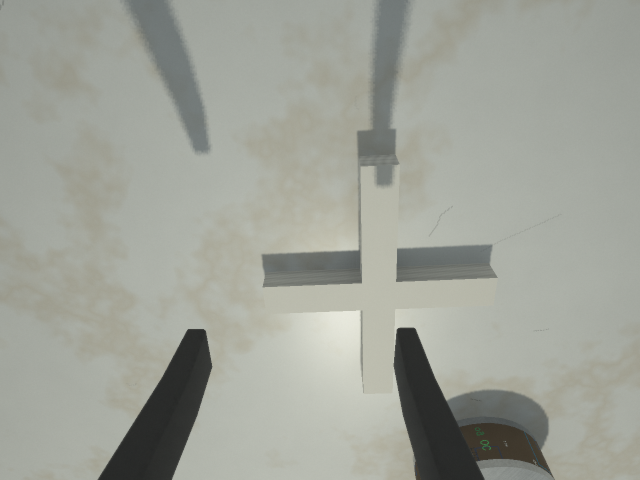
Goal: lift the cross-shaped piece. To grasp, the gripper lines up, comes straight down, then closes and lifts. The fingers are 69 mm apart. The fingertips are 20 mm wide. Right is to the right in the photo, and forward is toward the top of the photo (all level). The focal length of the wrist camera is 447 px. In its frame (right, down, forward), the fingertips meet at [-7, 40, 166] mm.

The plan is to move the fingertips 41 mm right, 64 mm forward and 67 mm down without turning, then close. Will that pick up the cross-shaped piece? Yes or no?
No
